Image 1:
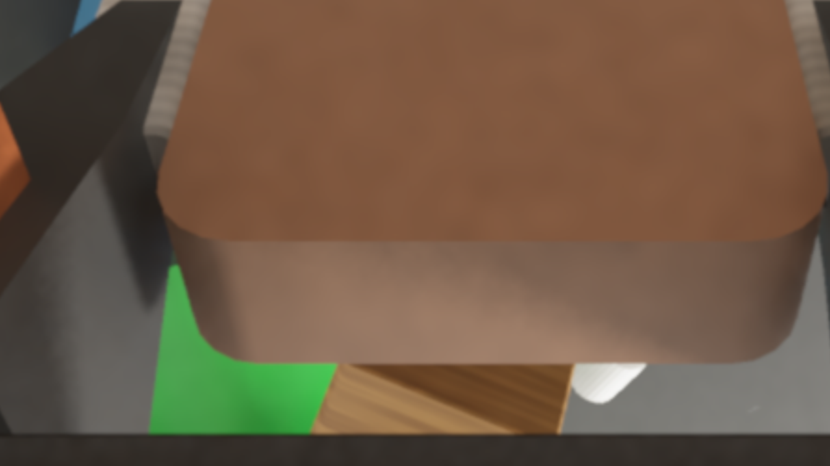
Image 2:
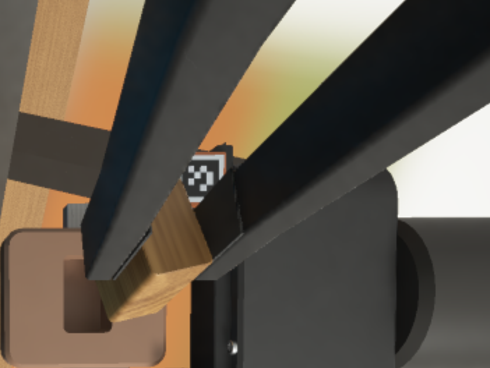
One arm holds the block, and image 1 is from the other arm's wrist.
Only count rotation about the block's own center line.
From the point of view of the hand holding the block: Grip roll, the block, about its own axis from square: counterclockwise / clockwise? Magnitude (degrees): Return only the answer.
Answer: Counterclockwise, 13.4°

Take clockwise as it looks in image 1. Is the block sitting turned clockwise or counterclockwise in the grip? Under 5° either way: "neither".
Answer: Clockwise

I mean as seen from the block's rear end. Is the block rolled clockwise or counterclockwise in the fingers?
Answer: Counterclockwise

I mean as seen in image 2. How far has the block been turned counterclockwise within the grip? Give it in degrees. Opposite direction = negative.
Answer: 13.4
